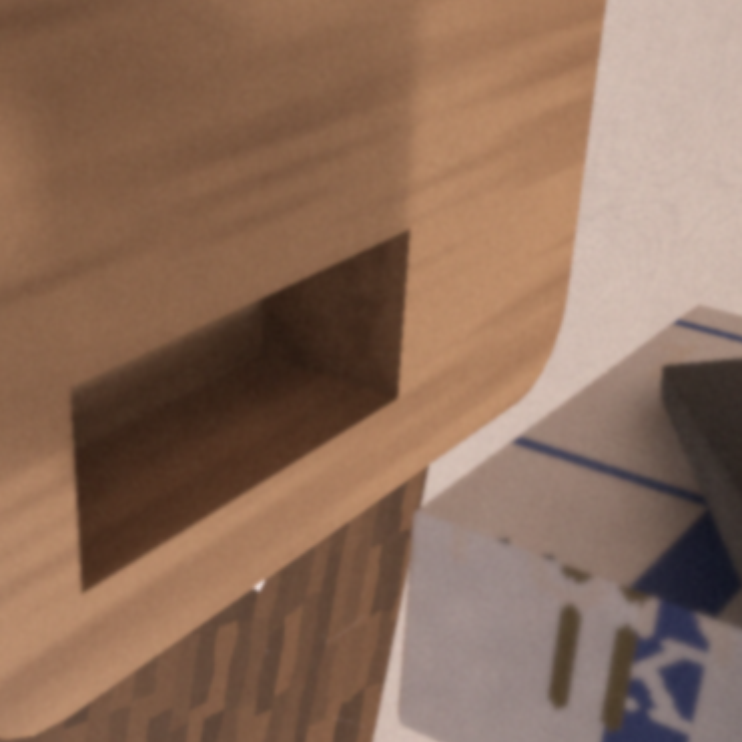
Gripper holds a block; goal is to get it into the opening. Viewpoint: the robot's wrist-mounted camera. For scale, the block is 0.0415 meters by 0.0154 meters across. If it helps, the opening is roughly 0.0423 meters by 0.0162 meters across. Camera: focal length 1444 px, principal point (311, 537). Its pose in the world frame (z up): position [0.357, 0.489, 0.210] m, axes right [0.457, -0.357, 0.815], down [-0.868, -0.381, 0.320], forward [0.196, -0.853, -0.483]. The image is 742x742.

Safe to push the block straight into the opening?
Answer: Yes. It's lined up and straight, so slide it straight in.

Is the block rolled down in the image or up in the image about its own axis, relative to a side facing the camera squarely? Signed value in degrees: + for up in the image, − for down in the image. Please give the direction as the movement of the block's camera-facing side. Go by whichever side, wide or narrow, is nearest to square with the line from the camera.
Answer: -30.1

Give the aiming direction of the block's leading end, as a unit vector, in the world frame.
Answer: [0.00, 0.00, -1.00]

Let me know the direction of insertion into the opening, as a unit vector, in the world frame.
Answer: [0.00, 0.00, -1.00]

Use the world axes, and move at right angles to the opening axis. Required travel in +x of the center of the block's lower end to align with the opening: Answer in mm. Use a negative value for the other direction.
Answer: -0.4
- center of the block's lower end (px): (558, 489)
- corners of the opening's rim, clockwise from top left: (69, 387), (410, 228), (398, 398), (81, 594)
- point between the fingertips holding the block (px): (706, 505)
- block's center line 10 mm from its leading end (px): (692, 535)
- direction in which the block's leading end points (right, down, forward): [-0.81, -0.32, 0.48]
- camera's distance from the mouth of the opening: 11.5 cm
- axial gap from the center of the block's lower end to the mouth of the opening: 26.0 mm
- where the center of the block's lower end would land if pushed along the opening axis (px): (263, 390)
